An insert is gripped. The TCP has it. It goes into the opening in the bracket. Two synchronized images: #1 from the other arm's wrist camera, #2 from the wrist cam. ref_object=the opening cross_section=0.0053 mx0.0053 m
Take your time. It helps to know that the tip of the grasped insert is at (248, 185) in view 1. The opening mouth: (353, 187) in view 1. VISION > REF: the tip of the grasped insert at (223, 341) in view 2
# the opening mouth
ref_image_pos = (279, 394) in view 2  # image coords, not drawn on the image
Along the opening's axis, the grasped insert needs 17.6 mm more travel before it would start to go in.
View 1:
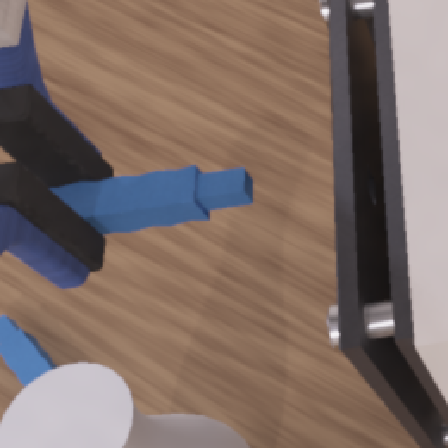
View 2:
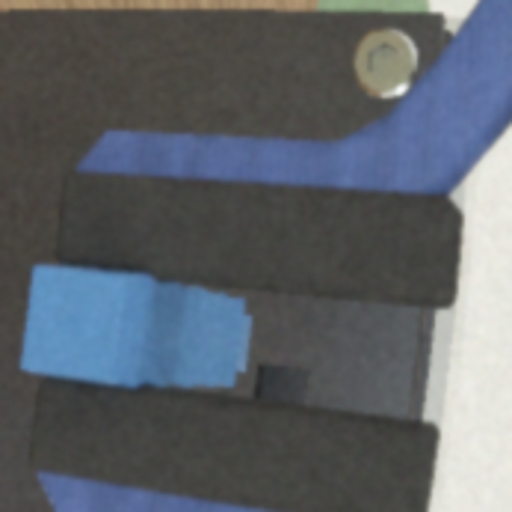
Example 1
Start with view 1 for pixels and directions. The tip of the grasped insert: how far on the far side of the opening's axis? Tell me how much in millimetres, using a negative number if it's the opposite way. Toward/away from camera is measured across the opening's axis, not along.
+3.6
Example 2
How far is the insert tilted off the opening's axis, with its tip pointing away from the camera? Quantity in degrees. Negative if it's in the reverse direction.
0
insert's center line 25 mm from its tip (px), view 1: (94, 209)
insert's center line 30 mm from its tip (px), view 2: (104, 326)
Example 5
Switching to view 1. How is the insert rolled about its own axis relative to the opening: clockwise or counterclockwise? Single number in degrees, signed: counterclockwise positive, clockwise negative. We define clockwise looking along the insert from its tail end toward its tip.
0
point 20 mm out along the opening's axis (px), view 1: (229, 206)
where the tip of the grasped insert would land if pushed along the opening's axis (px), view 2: (270, 346)
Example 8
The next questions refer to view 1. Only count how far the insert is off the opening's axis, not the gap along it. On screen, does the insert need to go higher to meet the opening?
No
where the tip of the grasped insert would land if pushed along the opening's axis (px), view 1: (354, 169)
